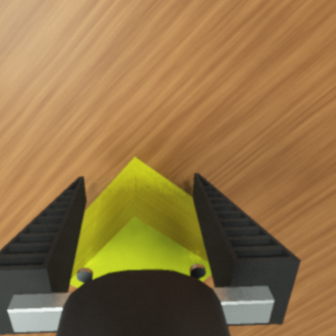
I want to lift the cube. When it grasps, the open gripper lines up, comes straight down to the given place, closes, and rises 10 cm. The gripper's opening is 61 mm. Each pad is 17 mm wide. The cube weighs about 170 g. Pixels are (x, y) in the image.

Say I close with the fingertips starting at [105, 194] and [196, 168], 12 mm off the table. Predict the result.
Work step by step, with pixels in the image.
Way in: a finger hits the cube at [97, 252].
Answer: A finger hits the cube on the way in.
